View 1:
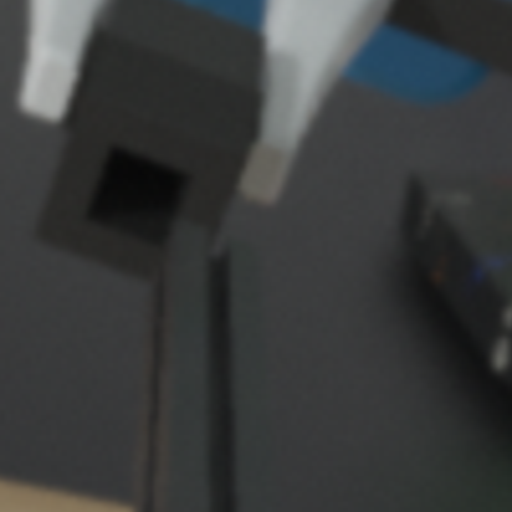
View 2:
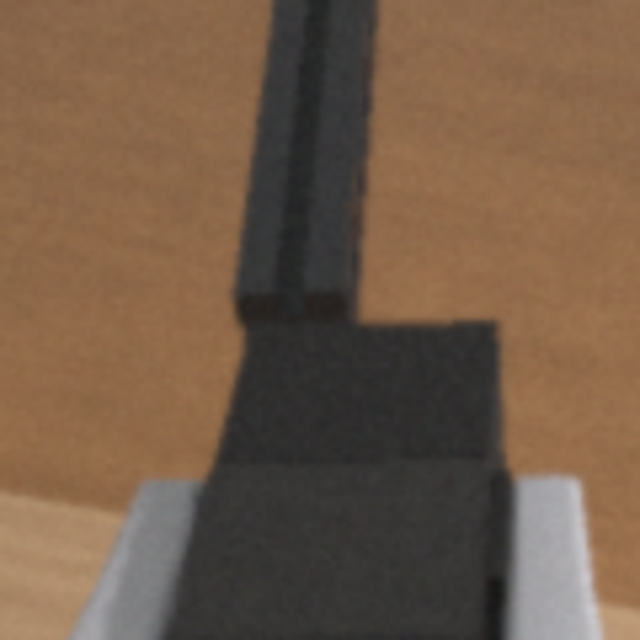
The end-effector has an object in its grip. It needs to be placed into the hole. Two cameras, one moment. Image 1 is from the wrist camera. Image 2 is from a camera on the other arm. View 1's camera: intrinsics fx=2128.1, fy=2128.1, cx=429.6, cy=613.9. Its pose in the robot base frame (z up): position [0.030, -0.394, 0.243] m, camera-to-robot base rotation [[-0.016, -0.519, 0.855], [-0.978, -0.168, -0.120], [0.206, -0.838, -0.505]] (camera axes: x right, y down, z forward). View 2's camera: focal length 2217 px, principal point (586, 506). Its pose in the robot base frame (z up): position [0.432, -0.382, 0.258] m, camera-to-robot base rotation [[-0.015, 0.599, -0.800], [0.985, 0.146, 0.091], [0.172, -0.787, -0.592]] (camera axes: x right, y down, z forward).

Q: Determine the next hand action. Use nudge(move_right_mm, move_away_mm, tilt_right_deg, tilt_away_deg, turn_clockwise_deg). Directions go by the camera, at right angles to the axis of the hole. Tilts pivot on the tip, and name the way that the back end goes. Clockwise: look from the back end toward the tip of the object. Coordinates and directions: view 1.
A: nudge(-9.3, -0.6, -3, 6, -1)
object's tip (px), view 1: (202, 271)
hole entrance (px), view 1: (138, 197)
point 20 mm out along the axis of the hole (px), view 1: (119, 266)
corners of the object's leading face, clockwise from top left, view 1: (177, 217), (258, 248), (228, 324), (147, 294)
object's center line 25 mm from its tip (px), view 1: (202, 350)
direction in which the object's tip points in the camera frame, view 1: [-0.09, -0.48, 0.87]
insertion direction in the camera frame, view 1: [-0.01, -0.56, 0.83]
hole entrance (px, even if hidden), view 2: (383, 425)
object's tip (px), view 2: (294, 337)
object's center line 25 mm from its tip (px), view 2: (309, 187)
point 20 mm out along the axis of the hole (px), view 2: (401, 310)
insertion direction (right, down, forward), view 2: [-0.01, 0.56, -0.83]
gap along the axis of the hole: 14 mm
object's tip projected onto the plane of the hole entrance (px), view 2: (275, 421)
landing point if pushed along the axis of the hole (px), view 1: (212, 221)

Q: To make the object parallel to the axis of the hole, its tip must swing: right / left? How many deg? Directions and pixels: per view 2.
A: 4.1° left

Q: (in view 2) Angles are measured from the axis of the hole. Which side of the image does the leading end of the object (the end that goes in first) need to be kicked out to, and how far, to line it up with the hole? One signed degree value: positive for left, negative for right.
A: 4.1°
